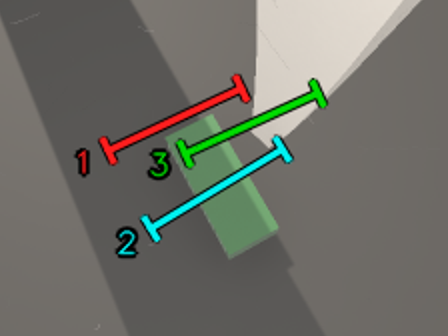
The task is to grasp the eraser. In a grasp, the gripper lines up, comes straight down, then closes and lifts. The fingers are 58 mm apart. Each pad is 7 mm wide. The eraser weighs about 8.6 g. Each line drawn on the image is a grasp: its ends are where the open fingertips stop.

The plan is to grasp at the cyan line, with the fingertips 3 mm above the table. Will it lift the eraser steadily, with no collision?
Yes
